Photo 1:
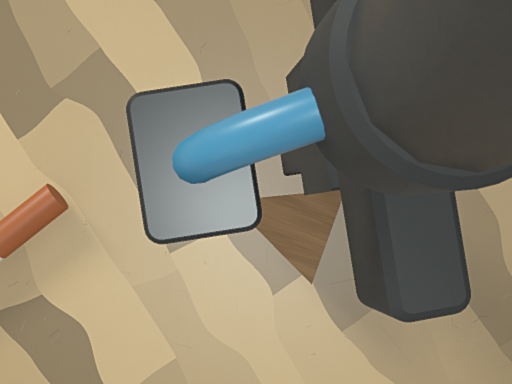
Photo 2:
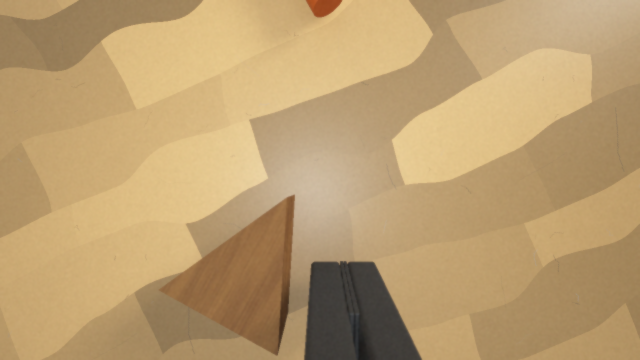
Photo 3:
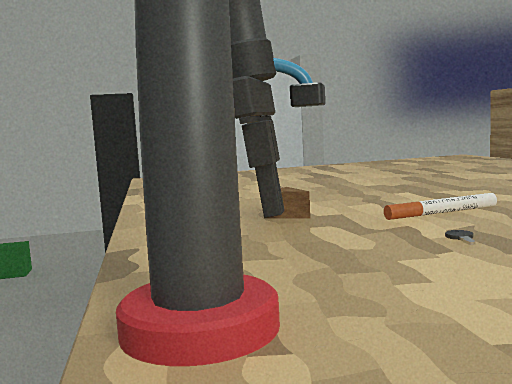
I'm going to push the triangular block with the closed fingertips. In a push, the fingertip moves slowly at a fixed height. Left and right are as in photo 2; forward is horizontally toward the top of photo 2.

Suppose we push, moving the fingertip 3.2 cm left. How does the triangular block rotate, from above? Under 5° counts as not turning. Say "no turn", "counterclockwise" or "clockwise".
clockwise

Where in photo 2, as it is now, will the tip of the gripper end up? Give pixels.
(269, 283)

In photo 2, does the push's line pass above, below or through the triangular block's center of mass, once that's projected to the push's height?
Below it
